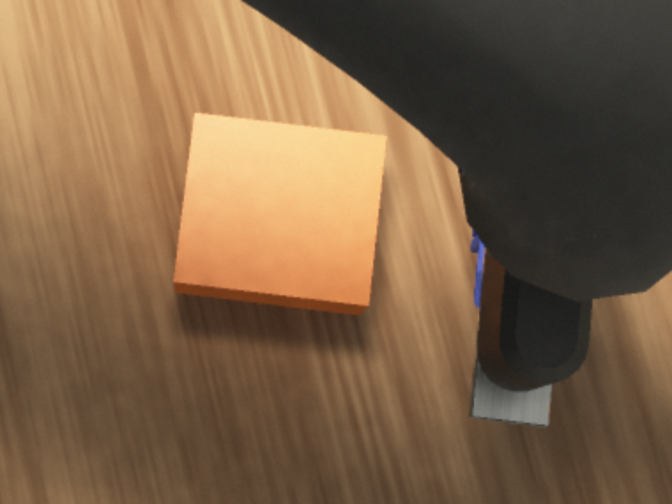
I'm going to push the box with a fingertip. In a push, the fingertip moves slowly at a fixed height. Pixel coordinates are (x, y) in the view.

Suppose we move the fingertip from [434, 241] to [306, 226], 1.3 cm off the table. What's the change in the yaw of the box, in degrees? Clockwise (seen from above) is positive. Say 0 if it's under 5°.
0
